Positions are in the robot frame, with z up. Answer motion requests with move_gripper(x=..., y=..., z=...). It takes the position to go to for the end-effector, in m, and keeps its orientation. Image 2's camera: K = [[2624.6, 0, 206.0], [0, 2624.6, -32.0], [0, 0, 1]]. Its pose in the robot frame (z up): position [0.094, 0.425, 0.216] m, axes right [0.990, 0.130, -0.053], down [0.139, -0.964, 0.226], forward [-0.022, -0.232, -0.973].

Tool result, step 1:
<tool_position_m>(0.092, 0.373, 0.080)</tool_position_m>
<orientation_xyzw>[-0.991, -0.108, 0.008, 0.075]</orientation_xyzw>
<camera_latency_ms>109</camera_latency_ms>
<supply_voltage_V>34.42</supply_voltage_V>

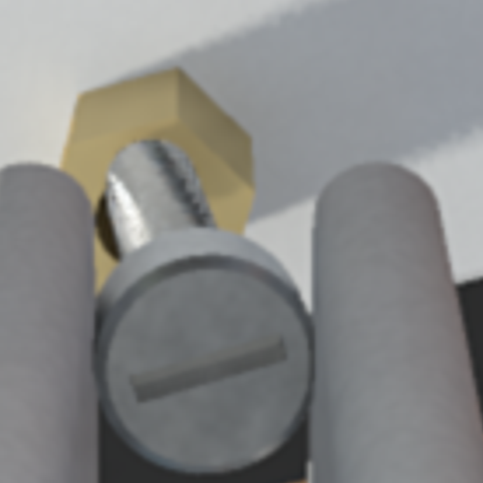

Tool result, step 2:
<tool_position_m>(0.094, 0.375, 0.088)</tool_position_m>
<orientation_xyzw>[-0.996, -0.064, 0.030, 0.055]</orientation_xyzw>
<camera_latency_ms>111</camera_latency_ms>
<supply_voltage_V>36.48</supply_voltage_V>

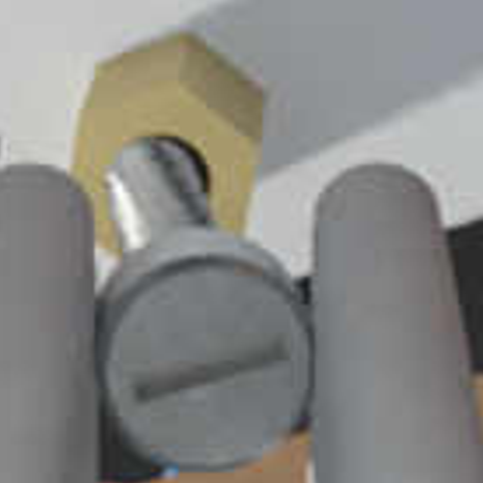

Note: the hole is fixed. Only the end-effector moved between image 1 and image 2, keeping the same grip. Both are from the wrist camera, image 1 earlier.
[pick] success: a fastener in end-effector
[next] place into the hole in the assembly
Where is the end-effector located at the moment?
(0.094, 0.375, 0.088)
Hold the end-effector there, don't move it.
move_gripper(x=0.094, y=0.375, z=0.088)
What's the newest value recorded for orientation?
[-0.996, -0.064, 0.030, 0.055]
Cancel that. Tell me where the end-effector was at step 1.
(0.092, 0.373, 0.080)
